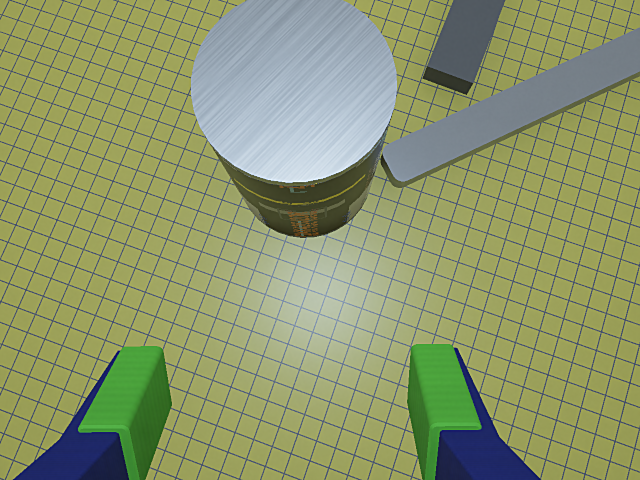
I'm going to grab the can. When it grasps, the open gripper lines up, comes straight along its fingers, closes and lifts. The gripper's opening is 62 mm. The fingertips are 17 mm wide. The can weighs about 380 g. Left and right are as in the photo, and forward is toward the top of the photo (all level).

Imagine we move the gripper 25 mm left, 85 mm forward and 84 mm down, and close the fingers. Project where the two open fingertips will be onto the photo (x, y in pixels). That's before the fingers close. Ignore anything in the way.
(174, 162) and (317, 160)

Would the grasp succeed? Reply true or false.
false

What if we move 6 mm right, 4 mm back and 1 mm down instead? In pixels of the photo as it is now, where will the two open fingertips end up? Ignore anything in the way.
(191, 393) and (431, 391)

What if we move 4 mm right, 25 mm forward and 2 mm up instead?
(185, 281) and (421, 278)
